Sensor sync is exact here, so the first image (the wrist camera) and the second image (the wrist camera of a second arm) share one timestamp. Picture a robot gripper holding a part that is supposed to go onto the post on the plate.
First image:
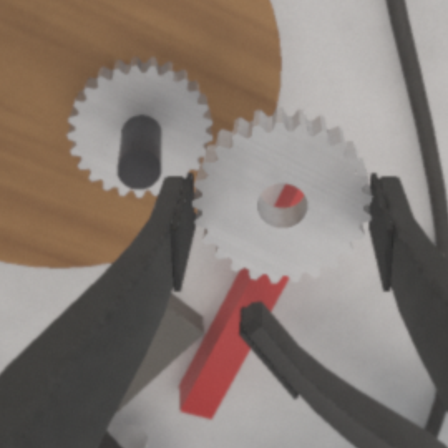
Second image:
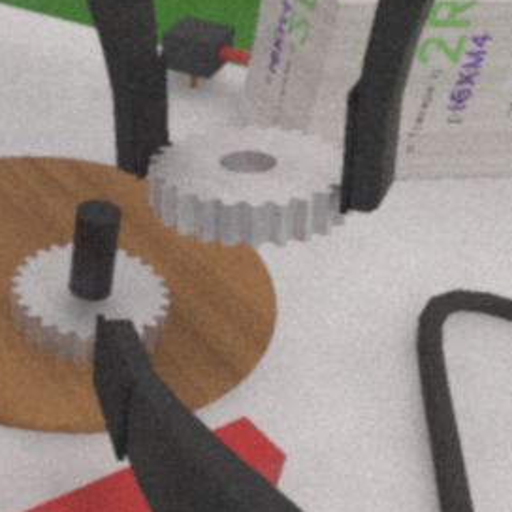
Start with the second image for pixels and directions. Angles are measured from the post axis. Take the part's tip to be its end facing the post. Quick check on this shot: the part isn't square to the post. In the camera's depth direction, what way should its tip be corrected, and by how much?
Away from the camera, 3°

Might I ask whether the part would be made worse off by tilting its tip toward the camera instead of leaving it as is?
Yes

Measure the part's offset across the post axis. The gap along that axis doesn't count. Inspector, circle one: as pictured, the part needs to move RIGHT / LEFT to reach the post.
Left

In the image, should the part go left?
Yes

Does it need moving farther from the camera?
Yes.

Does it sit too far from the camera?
No.

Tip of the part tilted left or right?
Right

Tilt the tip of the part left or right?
Left

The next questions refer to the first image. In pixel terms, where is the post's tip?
(139, 170)

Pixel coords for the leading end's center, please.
(282, 186)

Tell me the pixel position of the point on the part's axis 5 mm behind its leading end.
(282, 197)

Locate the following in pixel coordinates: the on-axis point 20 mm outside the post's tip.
(136, 213)

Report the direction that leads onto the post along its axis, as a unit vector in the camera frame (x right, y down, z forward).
[-0.18, -0.30, 0.94]

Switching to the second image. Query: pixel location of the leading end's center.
(247, 200)

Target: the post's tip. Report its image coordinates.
(98, 211)

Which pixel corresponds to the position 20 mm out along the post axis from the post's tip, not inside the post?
(108, 133)

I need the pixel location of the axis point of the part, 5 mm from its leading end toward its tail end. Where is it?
(247, 177)

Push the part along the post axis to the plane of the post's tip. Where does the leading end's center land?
(233, 260)

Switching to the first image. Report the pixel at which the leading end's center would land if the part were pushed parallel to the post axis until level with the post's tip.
(271, 158)
